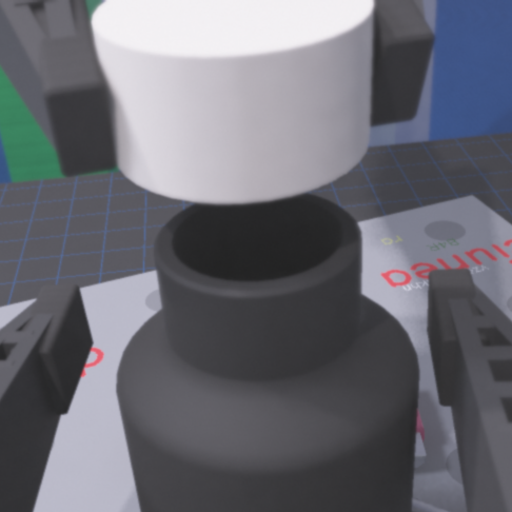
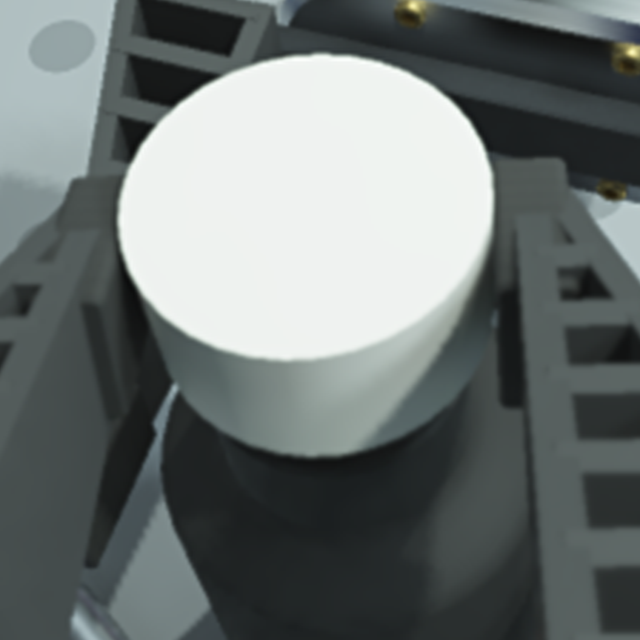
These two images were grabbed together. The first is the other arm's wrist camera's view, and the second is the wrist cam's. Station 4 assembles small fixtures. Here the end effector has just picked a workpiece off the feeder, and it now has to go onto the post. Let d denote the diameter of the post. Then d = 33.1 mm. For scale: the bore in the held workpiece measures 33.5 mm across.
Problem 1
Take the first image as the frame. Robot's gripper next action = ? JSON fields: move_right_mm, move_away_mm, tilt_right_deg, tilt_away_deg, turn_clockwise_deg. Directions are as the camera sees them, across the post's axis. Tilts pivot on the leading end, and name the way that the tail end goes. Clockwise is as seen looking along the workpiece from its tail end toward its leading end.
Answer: {"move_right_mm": 1.3, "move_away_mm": -2.3, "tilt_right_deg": 0, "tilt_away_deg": 2, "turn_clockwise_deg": 0}
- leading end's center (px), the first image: (241, 141)
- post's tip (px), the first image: (257, 234)
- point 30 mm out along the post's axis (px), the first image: (243, 47)
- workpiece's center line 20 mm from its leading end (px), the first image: (232, 7)
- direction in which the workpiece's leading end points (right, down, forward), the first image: [0.06, 0.81, 0.58]
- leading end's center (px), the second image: (324, 303)
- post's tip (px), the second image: (332, 349)
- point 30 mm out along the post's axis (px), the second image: (302, 210)
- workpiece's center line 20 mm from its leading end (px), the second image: (303, 197)
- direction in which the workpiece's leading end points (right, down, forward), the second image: [0.11, 0.60, 0.79]
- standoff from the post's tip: 1.5 cm
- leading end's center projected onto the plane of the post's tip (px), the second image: (338, 367)
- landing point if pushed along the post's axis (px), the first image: (248, 228)
